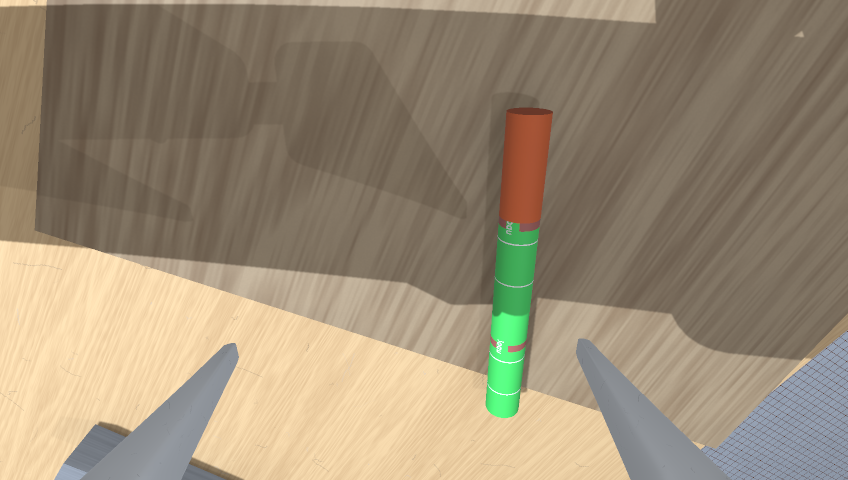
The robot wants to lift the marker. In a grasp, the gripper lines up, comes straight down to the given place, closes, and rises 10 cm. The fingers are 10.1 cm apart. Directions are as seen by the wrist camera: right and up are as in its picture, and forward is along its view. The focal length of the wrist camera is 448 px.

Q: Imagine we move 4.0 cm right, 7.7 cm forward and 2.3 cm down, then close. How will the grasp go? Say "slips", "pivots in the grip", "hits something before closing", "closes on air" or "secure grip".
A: secure grip

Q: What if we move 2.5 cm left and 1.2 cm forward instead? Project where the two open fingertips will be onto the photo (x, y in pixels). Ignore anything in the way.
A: (175, 341) and (486, 337)

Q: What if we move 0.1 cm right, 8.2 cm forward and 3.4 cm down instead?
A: (311, 379) and (521, 376)

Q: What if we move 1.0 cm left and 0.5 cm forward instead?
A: (211, 346) and (538, 342)
